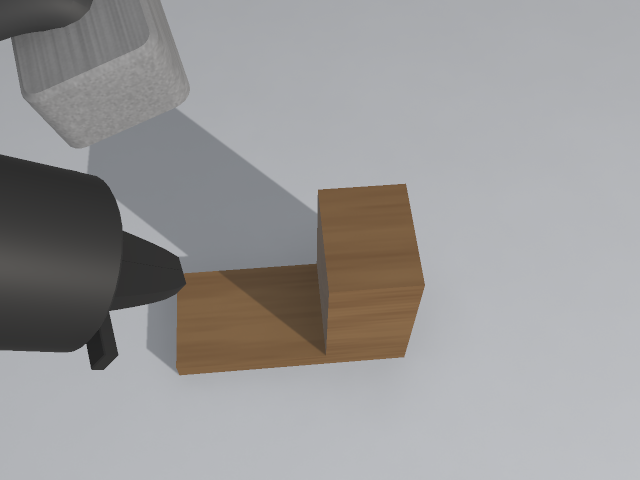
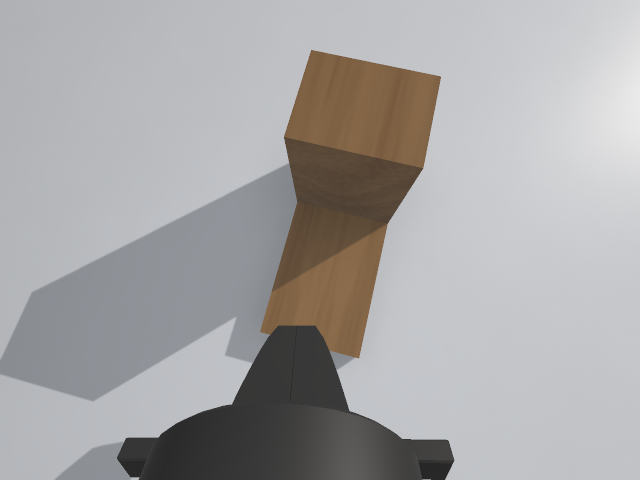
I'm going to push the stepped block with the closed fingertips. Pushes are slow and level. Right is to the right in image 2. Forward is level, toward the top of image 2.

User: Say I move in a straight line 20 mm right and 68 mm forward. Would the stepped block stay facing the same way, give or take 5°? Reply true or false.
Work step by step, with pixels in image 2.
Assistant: The push goes from [297, 331] to [344, 173].
In image 2, it goes mostly up.
The center of mass is at [348, 182]. Projected to the push's height, it's at [350, 170].
The push's line passes through the center of mass.
Pushing up, through the center of mass, slides it with almost no turn.
Answer: true

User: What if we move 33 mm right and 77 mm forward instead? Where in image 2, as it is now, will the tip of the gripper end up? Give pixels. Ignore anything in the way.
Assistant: [373, 155]

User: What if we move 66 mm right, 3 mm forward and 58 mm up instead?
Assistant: [566, 320]
